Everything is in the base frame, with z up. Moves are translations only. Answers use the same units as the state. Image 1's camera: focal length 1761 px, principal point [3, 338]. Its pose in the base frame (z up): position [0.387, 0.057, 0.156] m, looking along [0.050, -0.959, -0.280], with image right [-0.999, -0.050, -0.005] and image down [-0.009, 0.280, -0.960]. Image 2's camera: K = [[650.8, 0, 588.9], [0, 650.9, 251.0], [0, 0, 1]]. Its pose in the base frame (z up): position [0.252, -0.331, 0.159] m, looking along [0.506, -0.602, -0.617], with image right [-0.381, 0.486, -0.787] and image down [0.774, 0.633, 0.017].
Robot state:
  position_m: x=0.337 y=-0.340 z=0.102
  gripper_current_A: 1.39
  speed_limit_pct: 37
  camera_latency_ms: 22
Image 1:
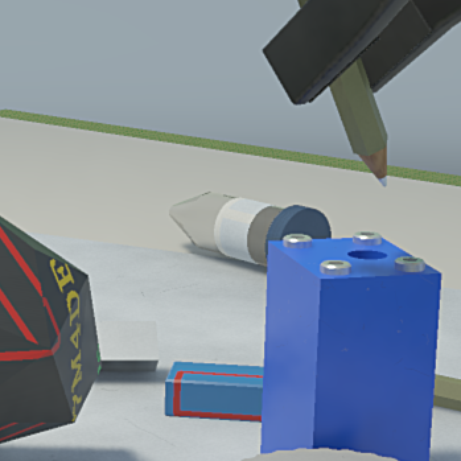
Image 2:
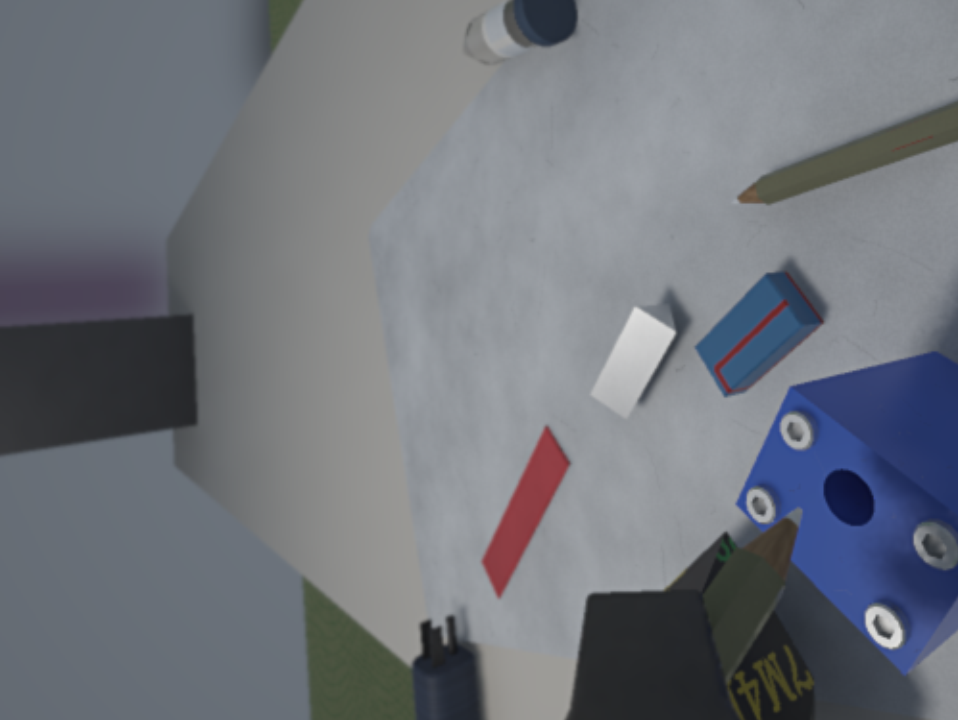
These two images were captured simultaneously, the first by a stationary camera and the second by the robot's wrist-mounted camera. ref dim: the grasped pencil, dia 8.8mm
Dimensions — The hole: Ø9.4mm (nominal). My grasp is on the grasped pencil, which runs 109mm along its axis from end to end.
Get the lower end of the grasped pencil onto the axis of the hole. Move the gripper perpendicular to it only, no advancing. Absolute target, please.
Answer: x=0.340 y=-0.340 z=0.102

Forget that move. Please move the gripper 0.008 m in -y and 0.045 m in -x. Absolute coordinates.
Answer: x=0.292 y=-0.348 z=0.102
